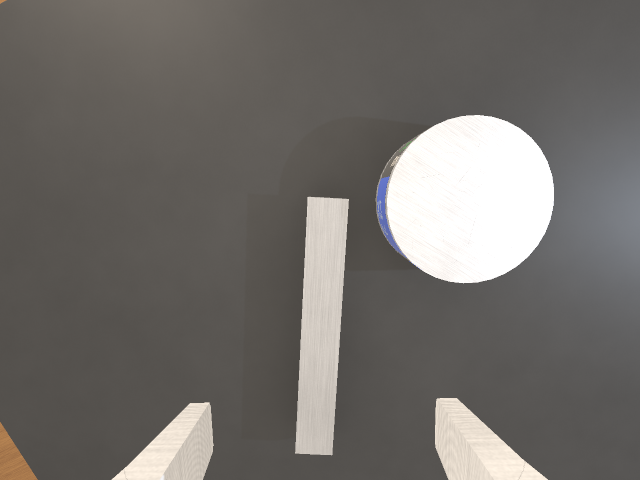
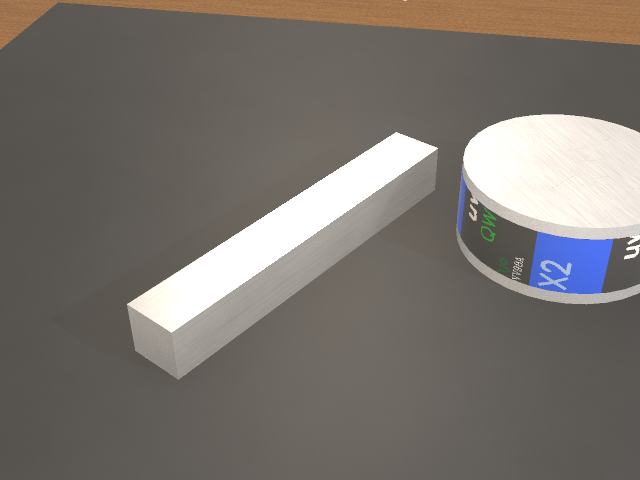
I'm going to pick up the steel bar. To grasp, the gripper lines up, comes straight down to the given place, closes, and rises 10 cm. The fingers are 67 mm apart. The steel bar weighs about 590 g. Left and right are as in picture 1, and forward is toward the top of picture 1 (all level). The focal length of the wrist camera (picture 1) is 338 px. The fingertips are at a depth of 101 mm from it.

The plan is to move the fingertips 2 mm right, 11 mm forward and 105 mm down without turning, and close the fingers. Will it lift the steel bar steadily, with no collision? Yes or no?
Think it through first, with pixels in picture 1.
Open fingertips: [269, 291] and [380, 289]
Their height above the table: 10 mm
Way in: clear.
The fingers overlap it by 12 mm from their tips.
Width at the pads: 23 mm
Once gripped, the pads press on it head-on.
Weight: about 590 g
Center of mass: [320, 325], 21 mm horizontally from the middle of where it's gripped
The pads can hold that.
Answer: Yes
